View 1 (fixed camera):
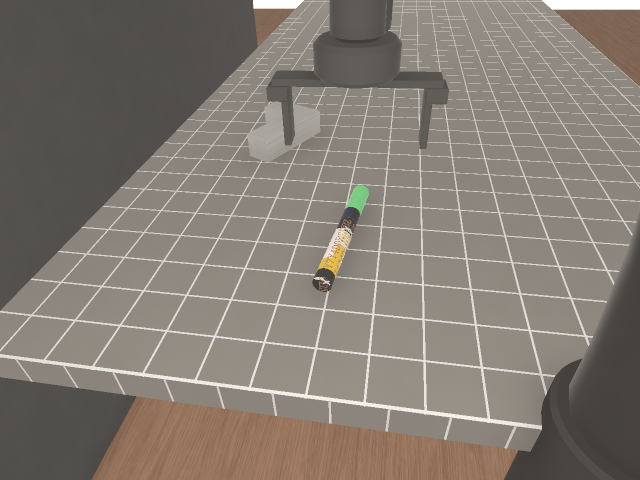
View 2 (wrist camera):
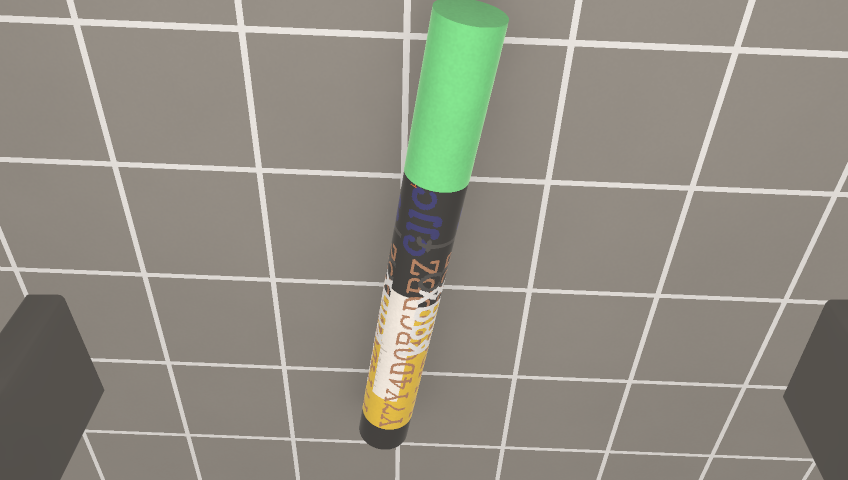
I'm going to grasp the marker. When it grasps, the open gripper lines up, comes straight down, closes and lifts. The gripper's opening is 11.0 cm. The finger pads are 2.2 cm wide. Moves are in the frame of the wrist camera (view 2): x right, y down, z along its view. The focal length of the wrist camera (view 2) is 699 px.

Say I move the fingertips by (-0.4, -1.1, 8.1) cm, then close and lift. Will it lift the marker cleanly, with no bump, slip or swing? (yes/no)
yes
